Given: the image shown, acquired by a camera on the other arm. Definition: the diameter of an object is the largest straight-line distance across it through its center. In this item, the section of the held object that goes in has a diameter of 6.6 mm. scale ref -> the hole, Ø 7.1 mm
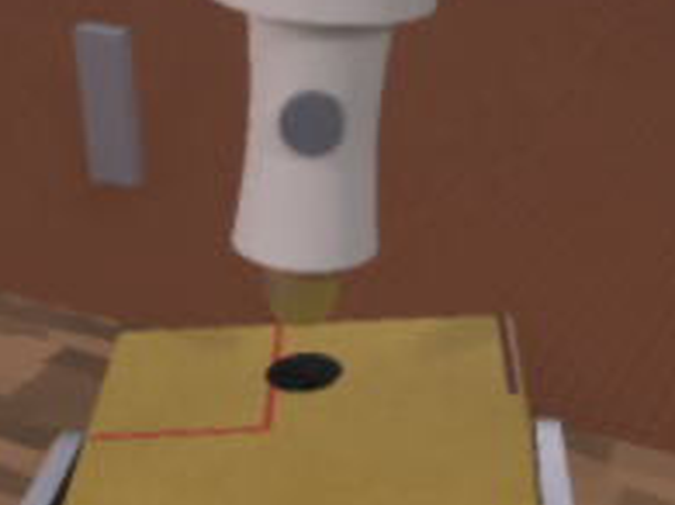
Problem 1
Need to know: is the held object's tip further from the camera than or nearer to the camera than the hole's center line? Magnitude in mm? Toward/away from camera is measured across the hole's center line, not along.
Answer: 5 mm nearer

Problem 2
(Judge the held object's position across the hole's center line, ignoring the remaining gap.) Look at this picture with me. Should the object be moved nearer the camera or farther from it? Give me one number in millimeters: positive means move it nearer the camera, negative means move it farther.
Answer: -5 mm
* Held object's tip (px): (300, 317)
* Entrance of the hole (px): (303, 372)
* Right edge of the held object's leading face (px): (323, 317)
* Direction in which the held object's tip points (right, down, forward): [-0.10, 0.95, 0.28]
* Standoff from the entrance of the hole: 9 mm
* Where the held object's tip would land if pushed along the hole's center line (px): (305, 403)
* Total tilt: 7°
